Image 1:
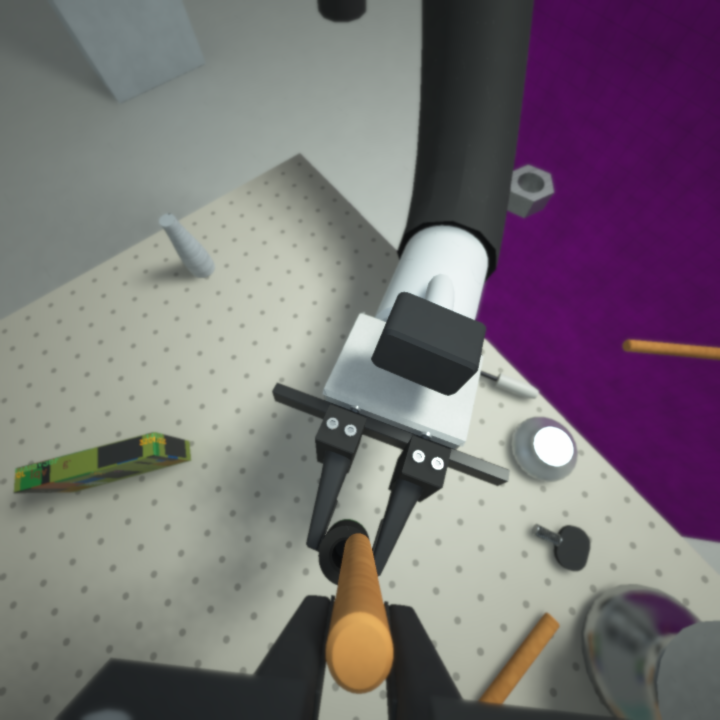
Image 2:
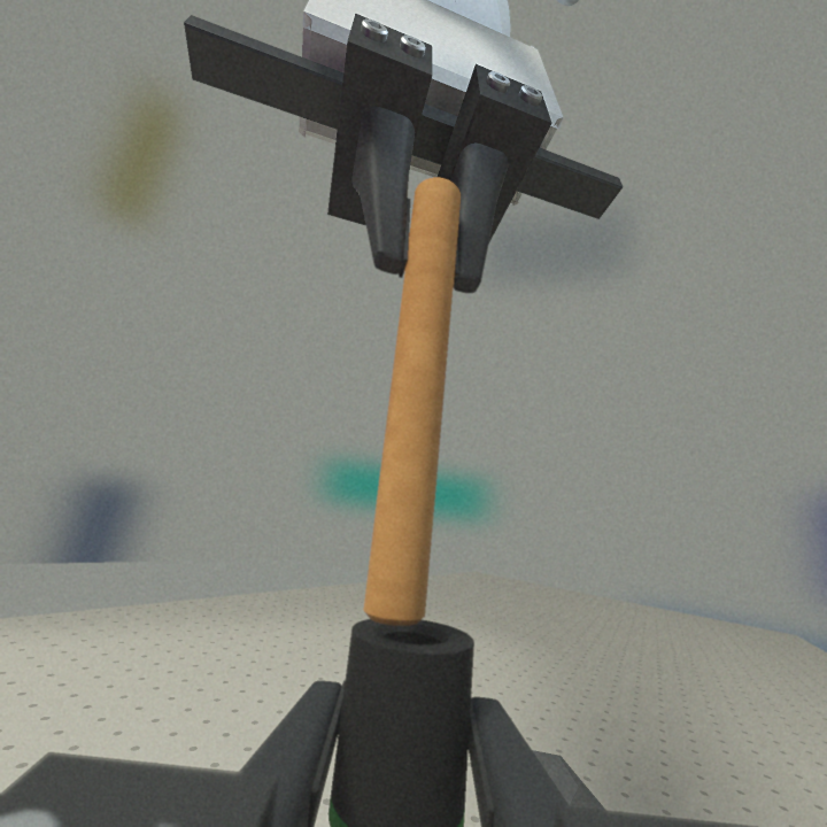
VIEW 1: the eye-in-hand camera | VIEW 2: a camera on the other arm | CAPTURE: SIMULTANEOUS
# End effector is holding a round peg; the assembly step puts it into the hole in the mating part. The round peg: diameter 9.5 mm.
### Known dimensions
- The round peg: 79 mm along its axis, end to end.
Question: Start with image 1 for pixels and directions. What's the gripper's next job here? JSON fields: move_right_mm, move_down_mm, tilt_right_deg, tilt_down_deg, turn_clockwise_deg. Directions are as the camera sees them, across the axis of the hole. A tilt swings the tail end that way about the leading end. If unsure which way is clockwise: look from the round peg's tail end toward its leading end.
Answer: {"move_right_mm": -4.6, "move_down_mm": 3.0, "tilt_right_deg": 0, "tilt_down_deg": 0, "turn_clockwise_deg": 0}
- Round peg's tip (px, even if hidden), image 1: (358, 547)
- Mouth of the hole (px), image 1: (345, 555)
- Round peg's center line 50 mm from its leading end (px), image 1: (358, 589)
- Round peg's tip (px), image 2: (393, 618)
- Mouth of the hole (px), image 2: (412, 633)
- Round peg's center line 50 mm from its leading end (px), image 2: (424, 323)
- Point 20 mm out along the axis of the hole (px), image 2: (424, 507)
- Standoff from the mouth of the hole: 3 mm
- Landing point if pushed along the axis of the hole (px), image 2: (391, 639)
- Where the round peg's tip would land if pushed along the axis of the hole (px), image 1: (358, 546)
